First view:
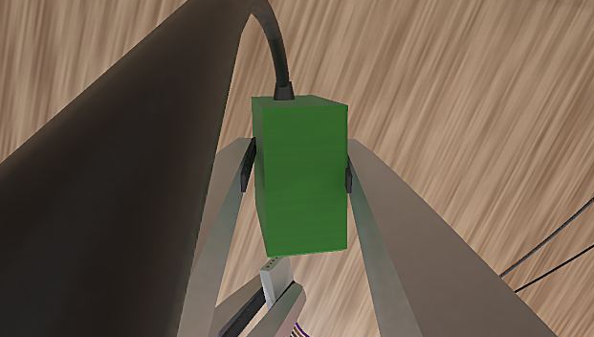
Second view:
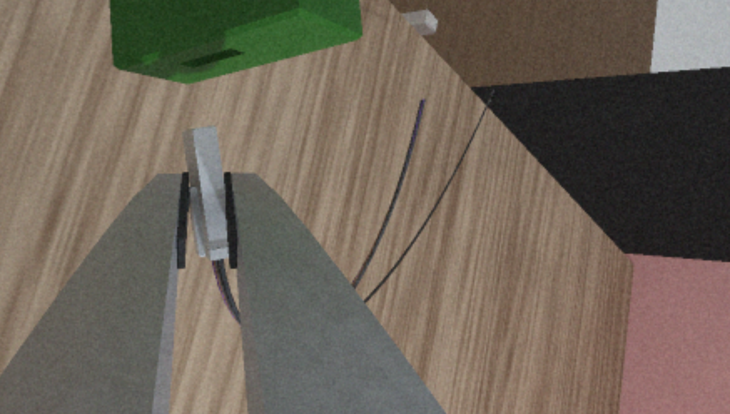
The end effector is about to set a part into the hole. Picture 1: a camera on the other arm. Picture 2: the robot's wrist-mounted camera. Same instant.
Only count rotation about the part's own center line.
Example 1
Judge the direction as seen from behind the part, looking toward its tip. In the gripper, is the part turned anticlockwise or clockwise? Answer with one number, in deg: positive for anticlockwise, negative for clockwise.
-11.1
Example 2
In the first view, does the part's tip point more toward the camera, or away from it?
Toward
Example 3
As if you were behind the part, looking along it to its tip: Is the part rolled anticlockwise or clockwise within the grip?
Clockwise
